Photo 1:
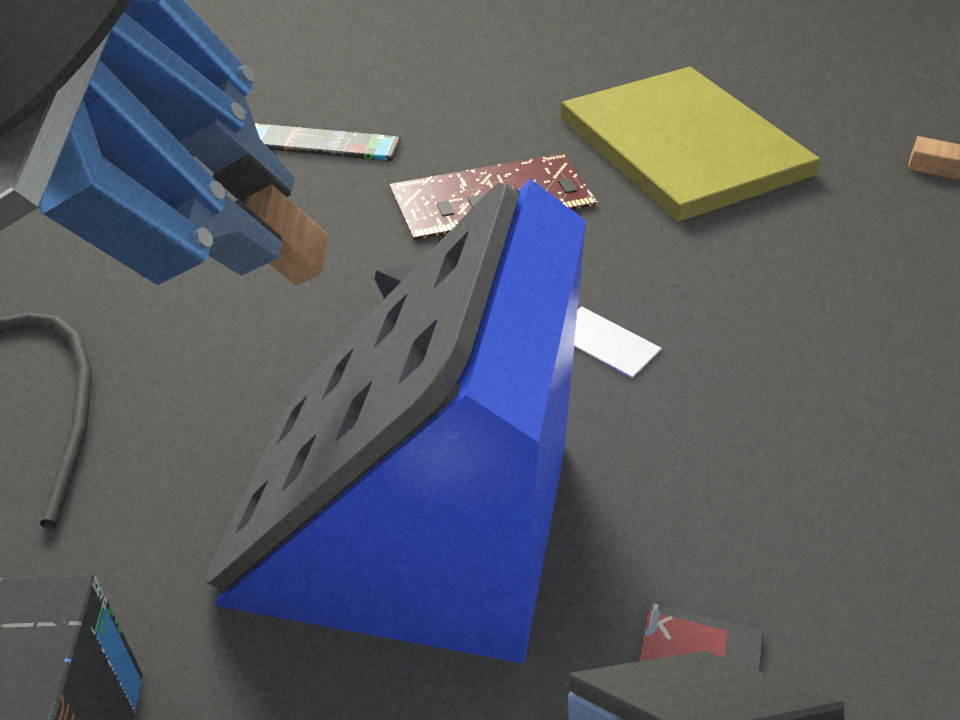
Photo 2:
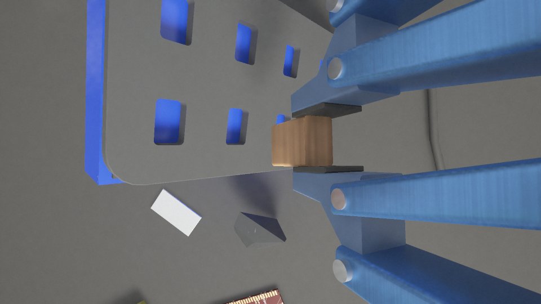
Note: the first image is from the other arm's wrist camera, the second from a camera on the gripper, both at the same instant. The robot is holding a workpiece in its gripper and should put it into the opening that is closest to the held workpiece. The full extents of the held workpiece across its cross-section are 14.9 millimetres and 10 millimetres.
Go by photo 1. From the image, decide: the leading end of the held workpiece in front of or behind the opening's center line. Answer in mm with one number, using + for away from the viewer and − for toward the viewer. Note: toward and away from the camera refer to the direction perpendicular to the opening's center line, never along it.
2.8
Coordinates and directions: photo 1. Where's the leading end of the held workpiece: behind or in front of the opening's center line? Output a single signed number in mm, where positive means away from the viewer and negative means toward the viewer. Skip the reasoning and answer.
2.8
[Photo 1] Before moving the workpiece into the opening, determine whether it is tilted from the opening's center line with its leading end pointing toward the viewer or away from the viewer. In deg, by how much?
25° away
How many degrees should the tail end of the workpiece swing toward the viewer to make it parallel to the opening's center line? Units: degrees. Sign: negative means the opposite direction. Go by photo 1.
-25
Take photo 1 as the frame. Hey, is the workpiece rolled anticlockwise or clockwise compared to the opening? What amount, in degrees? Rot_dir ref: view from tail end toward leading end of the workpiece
1° anticlockwise
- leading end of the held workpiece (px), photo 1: (311, 259)
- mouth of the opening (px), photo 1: (390, 320)
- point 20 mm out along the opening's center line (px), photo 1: (330, 280)
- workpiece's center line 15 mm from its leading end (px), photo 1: (273, 226)
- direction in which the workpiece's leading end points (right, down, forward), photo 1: [0.55, 0.51, 0.66]
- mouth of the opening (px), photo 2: (237, 127)
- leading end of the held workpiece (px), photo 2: (283, 145)
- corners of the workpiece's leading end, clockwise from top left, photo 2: (271, 125), (294, 126), (295, 165), (271, 166)
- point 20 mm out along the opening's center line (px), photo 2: (270, 134)
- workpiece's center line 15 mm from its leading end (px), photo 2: (306, 142)
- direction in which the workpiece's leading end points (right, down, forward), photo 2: [-0.43, 0.03, 0.90]
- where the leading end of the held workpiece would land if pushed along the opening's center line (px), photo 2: (237, 134)
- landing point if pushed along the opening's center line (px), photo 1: (392, 314)
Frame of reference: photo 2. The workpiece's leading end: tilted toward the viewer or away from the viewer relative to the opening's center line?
away
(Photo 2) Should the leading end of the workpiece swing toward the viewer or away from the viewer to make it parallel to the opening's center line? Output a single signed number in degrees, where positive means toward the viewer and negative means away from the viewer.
23
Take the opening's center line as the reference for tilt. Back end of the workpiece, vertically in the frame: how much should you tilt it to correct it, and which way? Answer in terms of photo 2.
10°, down
